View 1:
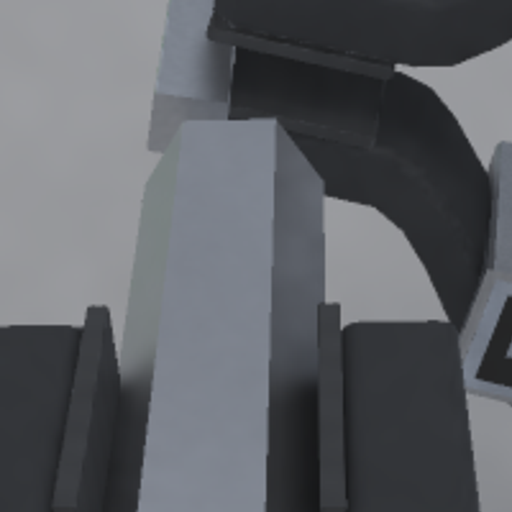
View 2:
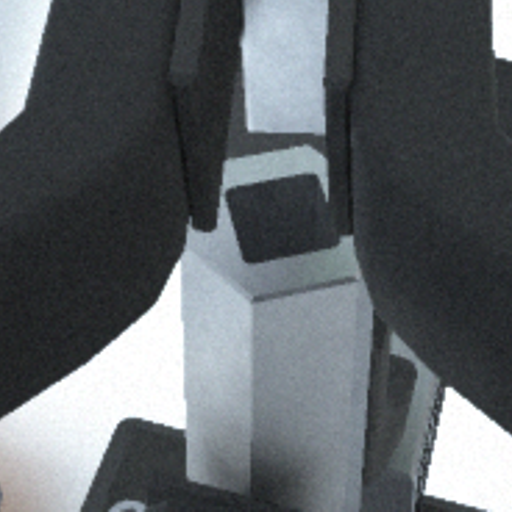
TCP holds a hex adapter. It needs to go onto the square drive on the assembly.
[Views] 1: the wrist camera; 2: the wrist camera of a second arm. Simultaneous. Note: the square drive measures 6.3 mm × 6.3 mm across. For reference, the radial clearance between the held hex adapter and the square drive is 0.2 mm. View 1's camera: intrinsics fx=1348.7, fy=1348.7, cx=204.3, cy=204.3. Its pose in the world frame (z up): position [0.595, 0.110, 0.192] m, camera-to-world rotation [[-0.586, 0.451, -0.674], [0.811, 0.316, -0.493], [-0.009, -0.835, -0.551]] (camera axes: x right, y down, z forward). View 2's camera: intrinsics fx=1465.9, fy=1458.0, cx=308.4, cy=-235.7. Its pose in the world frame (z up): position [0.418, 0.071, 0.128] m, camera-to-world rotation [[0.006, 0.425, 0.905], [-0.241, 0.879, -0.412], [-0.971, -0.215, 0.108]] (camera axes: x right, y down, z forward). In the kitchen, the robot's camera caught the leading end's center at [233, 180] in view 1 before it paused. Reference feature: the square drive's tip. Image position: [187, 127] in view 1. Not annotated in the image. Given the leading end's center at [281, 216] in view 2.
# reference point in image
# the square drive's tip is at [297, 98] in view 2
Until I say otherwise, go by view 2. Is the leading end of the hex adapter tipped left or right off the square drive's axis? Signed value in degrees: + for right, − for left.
2.8
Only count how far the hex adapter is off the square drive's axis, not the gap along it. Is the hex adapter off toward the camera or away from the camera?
toward the camera
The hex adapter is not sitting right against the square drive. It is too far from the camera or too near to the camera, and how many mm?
Too near to the camera, by 4.0 mm.
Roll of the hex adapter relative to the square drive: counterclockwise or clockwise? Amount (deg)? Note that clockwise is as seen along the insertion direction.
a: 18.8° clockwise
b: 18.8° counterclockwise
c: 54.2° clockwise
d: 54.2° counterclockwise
a
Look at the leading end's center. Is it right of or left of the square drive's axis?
left
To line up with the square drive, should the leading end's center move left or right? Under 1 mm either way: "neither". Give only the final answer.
right
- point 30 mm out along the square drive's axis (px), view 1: [152, 407]
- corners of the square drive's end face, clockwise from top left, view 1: [153, 92], [230, 103], [220, 161], [146, 150]
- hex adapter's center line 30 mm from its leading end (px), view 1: [214, 479]
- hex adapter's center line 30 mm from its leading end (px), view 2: [276, 477]
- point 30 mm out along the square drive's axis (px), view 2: [309, 374]
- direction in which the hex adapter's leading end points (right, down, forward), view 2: [0.02, -0.85, -0.53]
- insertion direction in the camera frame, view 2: [-0.03, -0.85, -0.53]
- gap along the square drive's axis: 7.0 mm
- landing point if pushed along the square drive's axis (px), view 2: [277, 143]
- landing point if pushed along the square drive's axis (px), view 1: [238, 125]
